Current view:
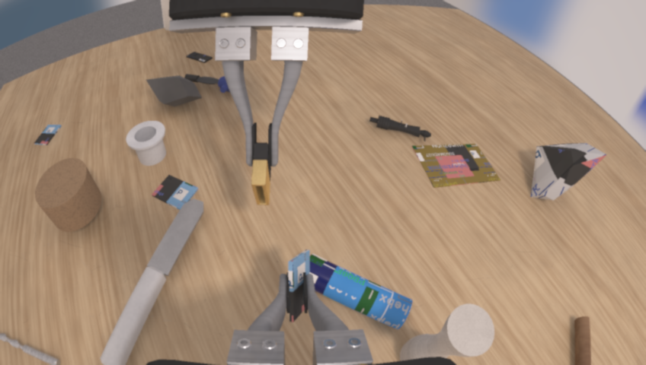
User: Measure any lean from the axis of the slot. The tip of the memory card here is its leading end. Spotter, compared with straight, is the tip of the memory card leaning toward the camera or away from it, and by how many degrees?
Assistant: Toward the camera, 27°

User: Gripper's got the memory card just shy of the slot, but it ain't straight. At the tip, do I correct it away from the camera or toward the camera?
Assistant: Away

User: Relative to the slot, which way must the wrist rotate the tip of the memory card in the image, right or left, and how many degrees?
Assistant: Right, 2 degrees

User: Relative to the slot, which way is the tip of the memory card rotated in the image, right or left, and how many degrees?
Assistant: Left, 2 degrees

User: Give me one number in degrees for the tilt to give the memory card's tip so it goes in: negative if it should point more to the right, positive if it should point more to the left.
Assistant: -2°

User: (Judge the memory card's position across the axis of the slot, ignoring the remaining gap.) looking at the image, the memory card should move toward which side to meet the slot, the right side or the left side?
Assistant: the left side

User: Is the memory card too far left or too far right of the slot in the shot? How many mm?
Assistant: Right, 20.7 mm
